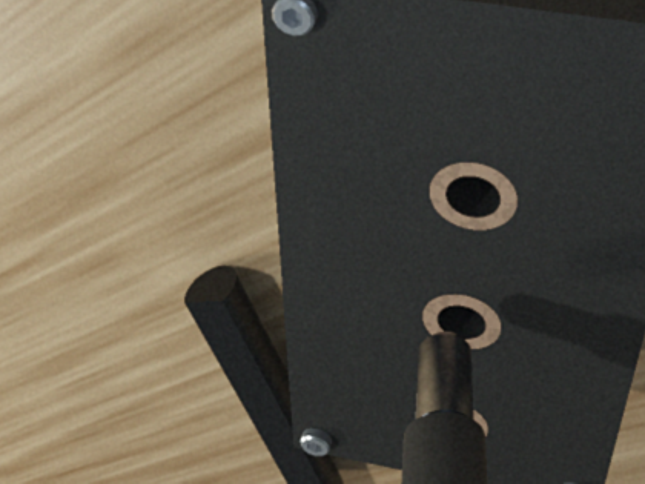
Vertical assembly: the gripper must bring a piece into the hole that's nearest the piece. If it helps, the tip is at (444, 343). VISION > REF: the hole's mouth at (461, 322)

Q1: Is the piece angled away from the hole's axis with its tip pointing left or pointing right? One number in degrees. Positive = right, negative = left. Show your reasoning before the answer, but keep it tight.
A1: Tip at (444, 343)
10 mm back along its center line: (444, 408)
If it were straight, that would be at (434, 407)
The difference has a component of 10.5 px right
At about 6.71 px/mm, that's 10.5 / 6.71 = 1.6 mm
Its back end leans asin(1.6 / 10) = 9° that way, so its tip points left
Final answer: -9
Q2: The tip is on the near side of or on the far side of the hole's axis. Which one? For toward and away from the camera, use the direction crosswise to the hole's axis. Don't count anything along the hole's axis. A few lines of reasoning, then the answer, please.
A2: Tip at (444, 343), hole at (461, 322)
Gap along the axis ≈ 10.1 mm
Pushed straight in, it lands at (454, 289)
Its miss has a component of 31.0 px to the near side
Scale that way ≈ 3.75 px/mm
Offset = 31.0 / 3.75 = 8.3 mm
Final answer: Near side
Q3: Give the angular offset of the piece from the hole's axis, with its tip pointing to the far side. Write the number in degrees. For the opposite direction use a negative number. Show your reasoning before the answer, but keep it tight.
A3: If it were straight, the piece would be seen about 56° from end-on
It's seen about 56° from end-on
Its back end leans 56 - 56 = 0°
Final answer: 0
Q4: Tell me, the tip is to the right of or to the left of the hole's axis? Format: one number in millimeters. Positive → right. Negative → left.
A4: -2.2
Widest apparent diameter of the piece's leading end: 37 px
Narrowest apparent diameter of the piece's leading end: 24 px
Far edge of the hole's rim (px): (458, 338)
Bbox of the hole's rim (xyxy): [437, 305, 486, 339]
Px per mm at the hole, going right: 5.5
